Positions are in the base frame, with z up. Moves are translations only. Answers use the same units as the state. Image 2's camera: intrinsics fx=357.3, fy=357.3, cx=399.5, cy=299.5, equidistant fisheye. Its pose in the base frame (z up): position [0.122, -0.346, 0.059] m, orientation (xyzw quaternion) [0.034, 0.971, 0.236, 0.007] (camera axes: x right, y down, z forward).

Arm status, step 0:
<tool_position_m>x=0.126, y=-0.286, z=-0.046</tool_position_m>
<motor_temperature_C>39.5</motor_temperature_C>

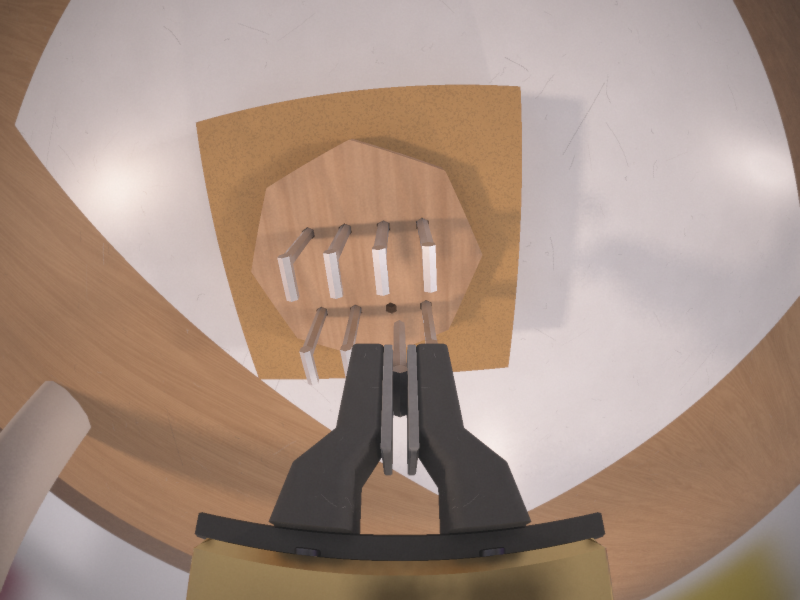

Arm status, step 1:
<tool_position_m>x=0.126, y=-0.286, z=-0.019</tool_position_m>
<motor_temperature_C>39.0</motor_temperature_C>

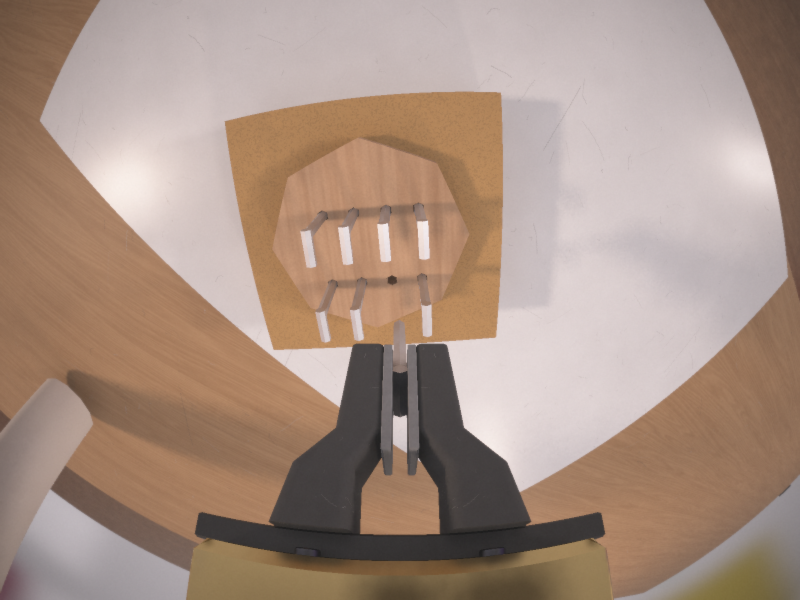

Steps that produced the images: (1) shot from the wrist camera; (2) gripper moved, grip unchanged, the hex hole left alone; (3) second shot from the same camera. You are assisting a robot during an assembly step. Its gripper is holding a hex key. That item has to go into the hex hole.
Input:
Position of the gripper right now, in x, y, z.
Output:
x=0.126, y=-0.286, z=-0.019

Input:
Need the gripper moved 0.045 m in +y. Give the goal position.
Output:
x=0.126, y=-0.241, z=-0.019
